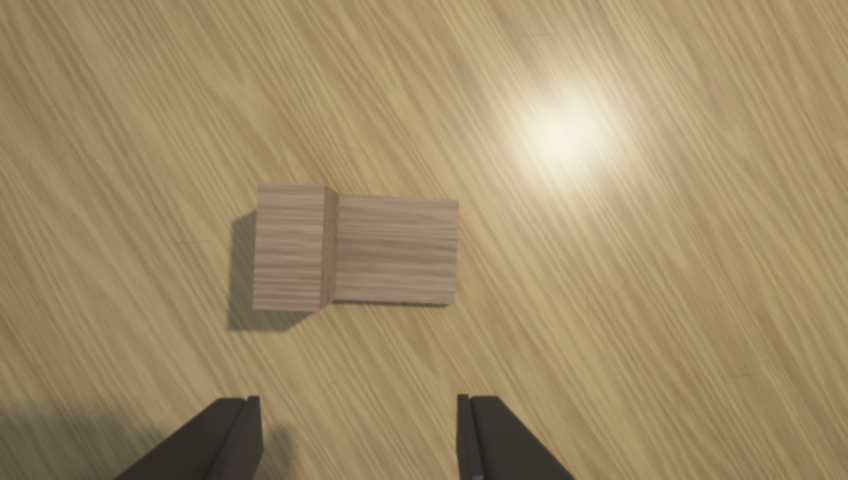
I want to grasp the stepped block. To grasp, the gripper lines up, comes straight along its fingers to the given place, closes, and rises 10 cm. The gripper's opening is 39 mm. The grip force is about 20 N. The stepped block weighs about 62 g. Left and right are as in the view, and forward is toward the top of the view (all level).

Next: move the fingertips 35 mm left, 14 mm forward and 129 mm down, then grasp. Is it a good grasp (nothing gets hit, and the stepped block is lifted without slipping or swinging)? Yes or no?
Yes

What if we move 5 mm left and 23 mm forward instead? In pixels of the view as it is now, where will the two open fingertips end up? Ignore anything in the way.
(235, 307) and (430, 306)

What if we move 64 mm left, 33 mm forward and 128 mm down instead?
(188, 248) and (281, 247)

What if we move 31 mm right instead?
(414, 421) and (606, 420)

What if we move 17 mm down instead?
(281, 398) and (450, 397)

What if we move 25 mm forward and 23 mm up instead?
(224, 310) and (468, 309)

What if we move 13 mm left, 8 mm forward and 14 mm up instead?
(166, 402) and (388, 400)
